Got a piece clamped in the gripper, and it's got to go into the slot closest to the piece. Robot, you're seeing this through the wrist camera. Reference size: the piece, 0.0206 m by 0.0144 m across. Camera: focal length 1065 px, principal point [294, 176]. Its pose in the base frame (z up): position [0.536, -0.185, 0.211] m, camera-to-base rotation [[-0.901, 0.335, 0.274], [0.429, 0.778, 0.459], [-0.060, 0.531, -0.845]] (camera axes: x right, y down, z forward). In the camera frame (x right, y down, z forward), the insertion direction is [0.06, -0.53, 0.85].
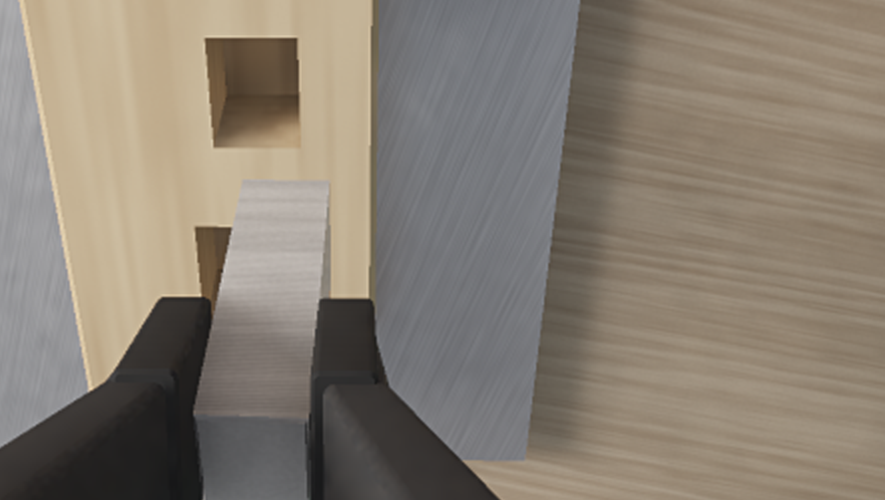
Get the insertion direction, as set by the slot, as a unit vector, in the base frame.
[0.00, 0.00, -1.00]

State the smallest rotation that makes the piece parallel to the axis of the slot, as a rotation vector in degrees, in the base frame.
[0, -1, 0]

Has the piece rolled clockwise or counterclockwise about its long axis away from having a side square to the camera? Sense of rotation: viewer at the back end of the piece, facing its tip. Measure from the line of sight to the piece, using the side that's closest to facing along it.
counterclockwise

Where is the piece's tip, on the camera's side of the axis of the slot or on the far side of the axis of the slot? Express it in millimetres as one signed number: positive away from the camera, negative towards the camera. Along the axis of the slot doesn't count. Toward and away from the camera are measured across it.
10

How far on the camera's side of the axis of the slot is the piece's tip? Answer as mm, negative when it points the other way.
-10

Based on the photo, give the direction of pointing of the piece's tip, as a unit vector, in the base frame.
[-0.02, -0.01, -1.00]

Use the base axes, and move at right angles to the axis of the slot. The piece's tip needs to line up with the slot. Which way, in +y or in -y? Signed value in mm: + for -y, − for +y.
14

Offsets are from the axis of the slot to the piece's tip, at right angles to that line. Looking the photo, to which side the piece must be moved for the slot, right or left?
Left

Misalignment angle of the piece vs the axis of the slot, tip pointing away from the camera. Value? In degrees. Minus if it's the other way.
-1

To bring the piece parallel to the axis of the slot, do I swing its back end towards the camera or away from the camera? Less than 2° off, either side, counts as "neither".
neither
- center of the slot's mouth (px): [254, 94]
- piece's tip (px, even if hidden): [288, 228]
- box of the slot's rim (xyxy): [204, 37, 301, 148]
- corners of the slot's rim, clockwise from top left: [204, 38], [297, 37], [301, 148], [213, 148]
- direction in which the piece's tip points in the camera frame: [0.08, -0.54, 0.84]
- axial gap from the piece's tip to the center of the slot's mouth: 27 mm
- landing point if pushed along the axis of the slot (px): [297, 149]
